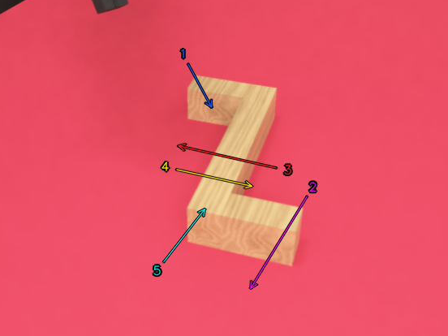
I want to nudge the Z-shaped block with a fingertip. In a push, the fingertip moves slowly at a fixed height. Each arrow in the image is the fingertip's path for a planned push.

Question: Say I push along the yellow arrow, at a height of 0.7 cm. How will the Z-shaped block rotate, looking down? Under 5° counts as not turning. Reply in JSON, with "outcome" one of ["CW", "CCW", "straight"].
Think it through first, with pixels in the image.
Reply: The push goes from (176, 169) to (251, 186).
In the image, it goes mostly right.
The center of mass is at (236, 156). Projected to the push's height, it's at (236, 164).
The push's line passes below the center of mass.
Pushing right, below the center of mass, turns it counterclockwise.
Answer: {"outcome": "CCW"}
